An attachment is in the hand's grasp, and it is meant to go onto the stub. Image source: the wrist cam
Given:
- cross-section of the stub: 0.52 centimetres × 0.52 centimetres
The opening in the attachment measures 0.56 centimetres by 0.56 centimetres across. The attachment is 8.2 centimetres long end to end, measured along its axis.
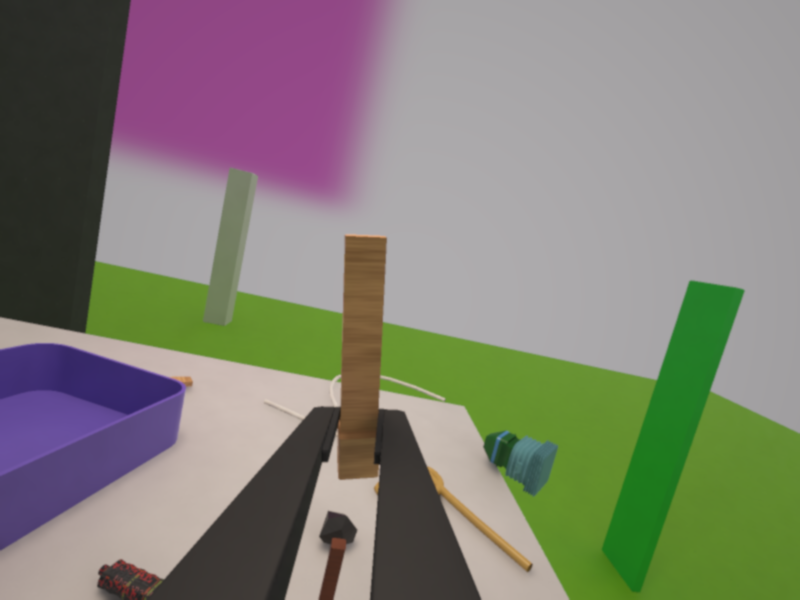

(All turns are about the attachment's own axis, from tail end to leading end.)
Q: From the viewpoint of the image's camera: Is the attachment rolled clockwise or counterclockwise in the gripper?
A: Counterclockwise
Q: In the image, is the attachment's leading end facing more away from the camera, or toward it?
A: Away
